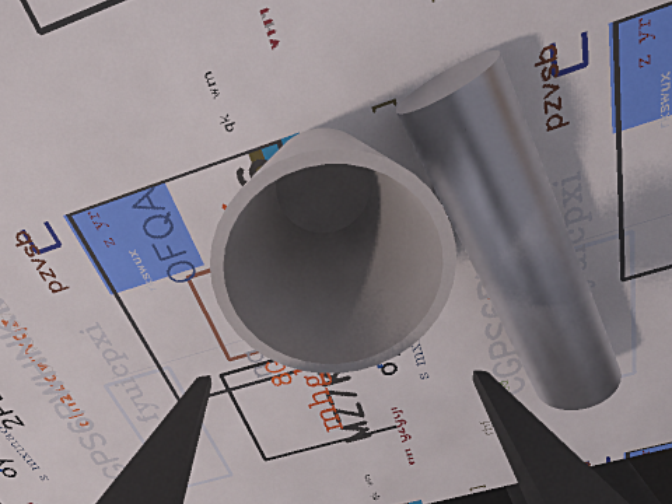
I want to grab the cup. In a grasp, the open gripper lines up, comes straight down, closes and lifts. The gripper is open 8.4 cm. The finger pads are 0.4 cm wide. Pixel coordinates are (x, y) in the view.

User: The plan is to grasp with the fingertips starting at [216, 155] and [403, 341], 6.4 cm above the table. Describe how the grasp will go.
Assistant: It's held firmly, and lifts cleanly.
